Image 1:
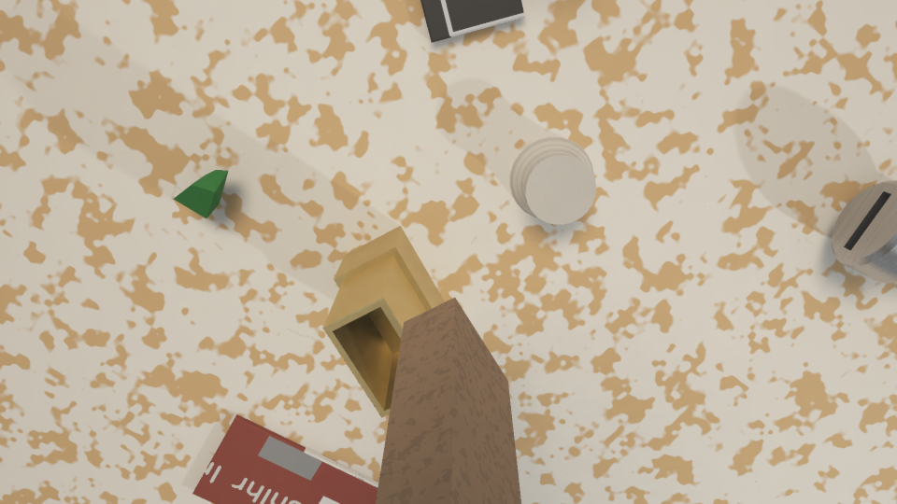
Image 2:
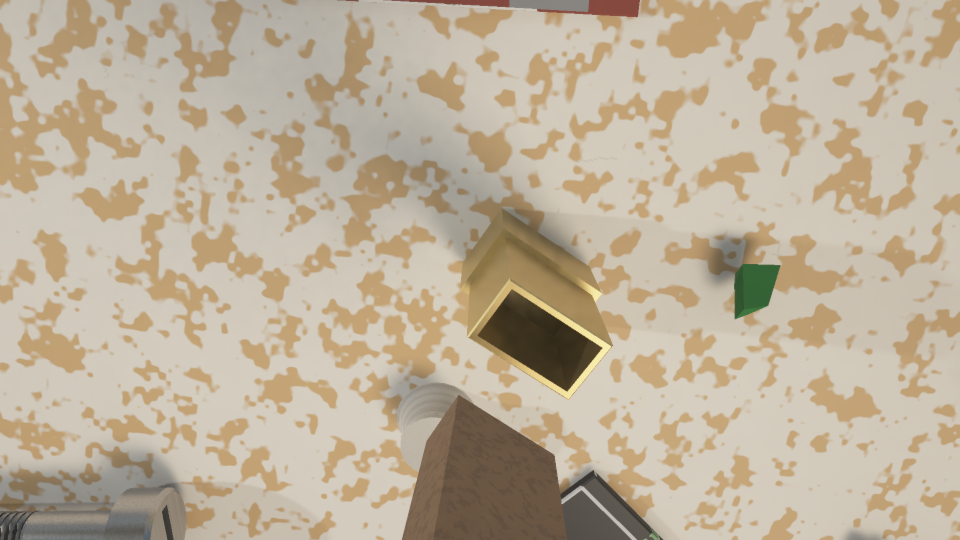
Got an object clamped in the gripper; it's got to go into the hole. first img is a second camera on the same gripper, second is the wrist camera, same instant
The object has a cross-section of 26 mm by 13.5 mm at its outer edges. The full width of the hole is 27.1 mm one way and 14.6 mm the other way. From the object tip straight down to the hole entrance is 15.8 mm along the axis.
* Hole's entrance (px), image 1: (382, 360)
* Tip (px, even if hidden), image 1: (457, 349)
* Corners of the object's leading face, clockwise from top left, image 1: (411, 321), (453, 300), (501, 375), (460, 393)
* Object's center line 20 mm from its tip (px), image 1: (456, 402)
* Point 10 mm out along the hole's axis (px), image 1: (378, 378)
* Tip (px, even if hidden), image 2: (490, 445)
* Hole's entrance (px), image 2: (540, 341)
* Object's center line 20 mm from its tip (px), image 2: (488, 490)
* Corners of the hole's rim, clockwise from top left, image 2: (511, 288), (603, 347), (567, 392), (477, 335)
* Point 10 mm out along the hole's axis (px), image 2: (543, 360)
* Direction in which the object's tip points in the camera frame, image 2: [0.04, -0.21, 0.98]
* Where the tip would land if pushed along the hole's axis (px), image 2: (490, 410)
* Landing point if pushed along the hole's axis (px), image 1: (455, 321)
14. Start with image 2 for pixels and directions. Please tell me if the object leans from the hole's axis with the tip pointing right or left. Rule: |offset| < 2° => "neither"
neither
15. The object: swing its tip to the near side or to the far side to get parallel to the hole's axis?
Near side
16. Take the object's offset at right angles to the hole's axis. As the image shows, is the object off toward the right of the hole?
No
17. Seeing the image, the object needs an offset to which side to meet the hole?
The right
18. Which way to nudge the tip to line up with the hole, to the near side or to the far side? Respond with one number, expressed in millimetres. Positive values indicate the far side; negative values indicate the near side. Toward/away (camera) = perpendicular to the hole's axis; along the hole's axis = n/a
-17.5
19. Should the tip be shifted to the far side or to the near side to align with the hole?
Near side
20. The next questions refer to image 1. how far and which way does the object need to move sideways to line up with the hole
18.4 mm left
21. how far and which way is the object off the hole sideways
18.4 mm right
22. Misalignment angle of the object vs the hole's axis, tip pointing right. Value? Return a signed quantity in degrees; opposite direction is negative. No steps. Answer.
1
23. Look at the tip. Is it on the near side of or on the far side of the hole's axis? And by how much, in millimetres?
12.7 mm to the near side
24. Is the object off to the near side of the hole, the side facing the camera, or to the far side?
near
